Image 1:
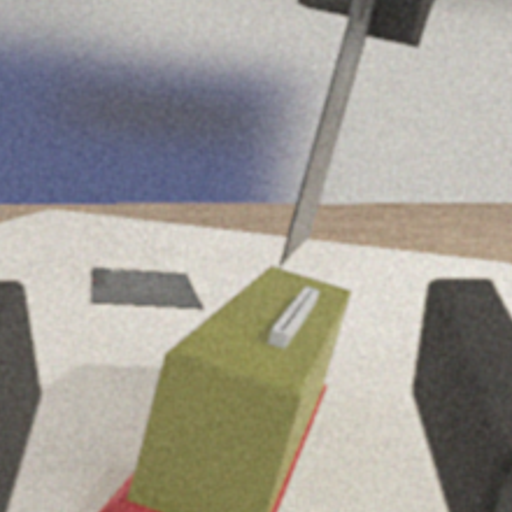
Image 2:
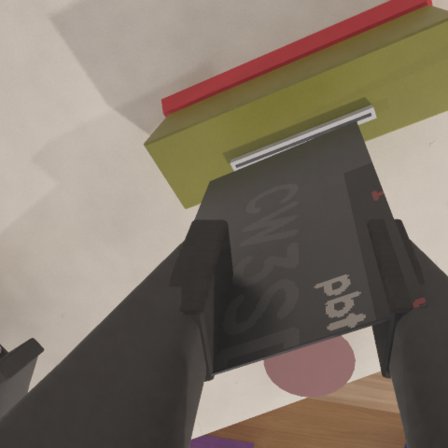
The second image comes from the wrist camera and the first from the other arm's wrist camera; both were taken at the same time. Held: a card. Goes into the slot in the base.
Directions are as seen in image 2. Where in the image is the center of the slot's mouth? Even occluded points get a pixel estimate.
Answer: (301, 141)
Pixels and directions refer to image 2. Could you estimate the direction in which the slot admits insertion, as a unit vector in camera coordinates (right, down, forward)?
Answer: [-0.03, -0.53, 0.85]
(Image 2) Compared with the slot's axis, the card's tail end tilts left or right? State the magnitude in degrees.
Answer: 0°
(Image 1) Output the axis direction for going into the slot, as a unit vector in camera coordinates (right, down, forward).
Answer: [-0.26, 0.94, 0.23]
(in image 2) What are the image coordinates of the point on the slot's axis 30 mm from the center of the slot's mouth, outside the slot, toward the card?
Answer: (302, 175)
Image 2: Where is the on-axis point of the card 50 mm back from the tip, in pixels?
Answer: (274, 235)
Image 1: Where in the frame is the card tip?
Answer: (295, 250)
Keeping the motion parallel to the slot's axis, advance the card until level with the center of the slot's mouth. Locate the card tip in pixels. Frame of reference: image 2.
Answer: (282, 135)
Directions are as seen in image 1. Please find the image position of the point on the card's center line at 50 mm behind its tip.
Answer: (349, 63)
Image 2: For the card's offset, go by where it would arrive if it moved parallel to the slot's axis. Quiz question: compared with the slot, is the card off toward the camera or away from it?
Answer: Toward it
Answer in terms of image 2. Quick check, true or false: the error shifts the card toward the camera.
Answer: True
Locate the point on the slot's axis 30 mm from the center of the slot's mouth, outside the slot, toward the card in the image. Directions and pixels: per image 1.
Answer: (328, 204)
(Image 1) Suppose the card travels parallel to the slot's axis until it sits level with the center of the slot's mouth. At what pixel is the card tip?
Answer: (279, 307)
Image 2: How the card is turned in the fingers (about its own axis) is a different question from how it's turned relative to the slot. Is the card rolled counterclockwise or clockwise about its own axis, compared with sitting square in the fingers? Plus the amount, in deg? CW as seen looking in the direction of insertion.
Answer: counterclockwise, 23°
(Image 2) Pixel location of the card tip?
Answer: (281, 153)
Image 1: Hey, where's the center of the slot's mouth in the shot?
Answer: (298, 308)
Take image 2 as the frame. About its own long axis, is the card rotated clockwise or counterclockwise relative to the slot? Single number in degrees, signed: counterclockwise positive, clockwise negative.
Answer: +1
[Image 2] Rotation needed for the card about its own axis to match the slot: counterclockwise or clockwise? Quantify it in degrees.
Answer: clockwise, 1°
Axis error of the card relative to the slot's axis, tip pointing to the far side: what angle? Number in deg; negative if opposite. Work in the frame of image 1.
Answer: 0
